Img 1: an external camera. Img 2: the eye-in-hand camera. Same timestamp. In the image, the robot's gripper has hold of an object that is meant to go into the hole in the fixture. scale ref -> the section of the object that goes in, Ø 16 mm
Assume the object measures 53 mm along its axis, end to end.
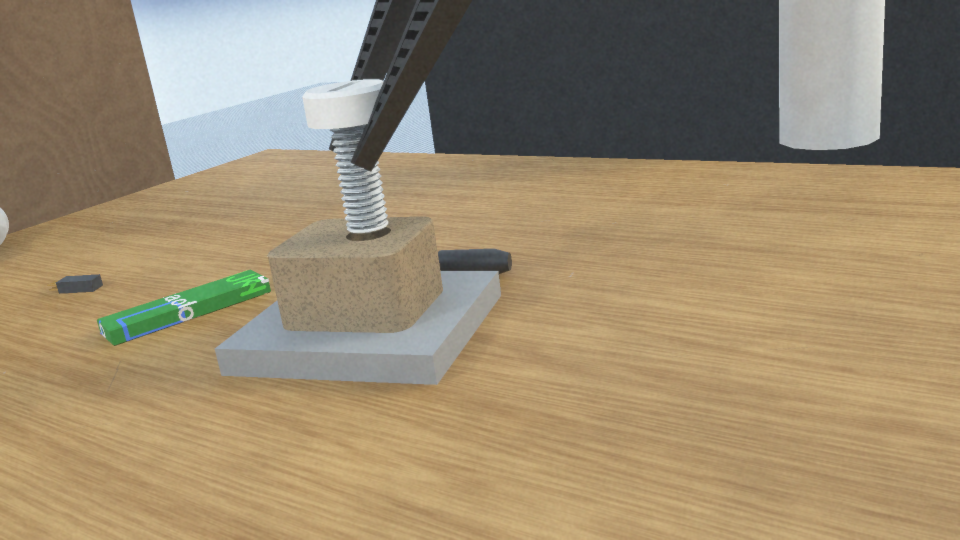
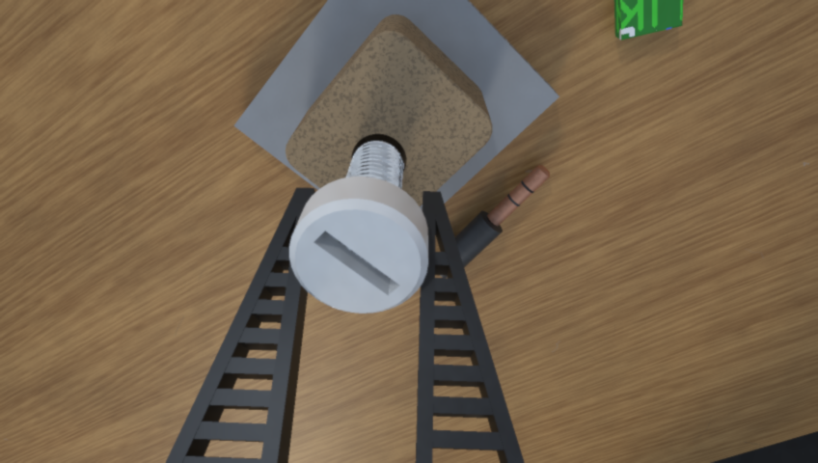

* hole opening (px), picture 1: (368, 233)
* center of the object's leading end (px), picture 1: (368, 227)
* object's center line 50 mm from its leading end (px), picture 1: (345, 93)
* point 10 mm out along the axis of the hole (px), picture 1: (363, 208)
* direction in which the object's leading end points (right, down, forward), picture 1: [0.12, 0.93, 0.34]
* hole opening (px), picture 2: (379, 160)
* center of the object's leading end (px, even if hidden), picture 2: (377, 164)
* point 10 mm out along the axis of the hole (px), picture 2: (376, 173)
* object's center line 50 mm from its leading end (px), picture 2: (359, 257)
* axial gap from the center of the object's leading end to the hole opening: 2.5 mm
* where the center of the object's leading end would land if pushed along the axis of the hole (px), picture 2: (378, 160)
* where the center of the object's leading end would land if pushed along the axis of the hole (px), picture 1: (369, 233)
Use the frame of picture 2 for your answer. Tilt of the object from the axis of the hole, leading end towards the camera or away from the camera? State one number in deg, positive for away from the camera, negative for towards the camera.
0
